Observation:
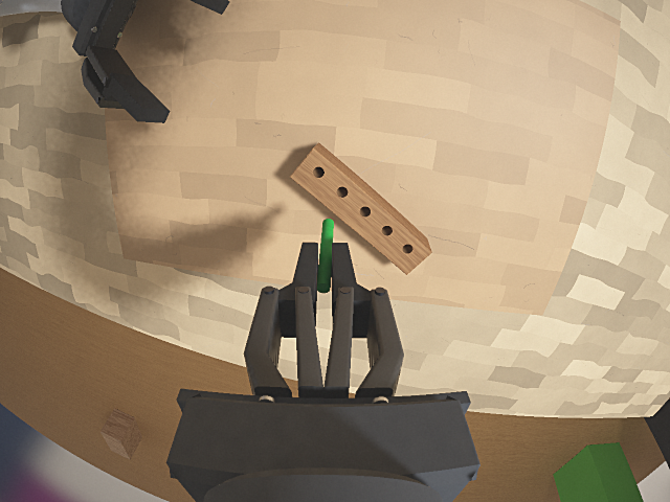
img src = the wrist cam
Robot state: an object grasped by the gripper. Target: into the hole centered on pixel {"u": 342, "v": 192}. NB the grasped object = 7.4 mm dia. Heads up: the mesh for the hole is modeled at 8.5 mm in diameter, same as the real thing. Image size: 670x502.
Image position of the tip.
(328, 223)

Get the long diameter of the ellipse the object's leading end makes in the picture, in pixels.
11 px

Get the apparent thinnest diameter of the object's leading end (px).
9 px

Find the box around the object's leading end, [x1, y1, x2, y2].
[322, 218, 333, 227]

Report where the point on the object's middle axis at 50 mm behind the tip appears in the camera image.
(324, 276)

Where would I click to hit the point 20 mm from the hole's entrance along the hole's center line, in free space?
(340, 200)

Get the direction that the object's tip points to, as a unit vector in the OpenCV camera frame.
[0.04, -0.65, 0.76]

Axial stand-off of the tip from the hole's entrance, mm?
Unclear from this far: roughly 19 to 46 mm. A closer look would settle it.

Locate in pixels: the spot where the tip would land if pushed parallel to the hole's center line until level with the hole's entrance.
(334, 204)

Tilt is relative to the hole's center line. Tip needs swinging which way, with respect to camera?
Away from the camera.

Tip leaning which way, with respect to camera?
Toward the camera.

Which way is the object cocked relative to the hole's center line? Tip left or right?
Left

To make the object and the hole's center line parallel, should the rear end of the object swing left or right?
Left

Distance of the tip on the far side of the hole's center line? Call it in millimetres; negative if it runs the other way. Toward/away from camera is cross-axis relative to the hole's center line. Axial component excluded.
11.0

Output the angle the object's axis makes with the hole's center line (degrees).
13 deg
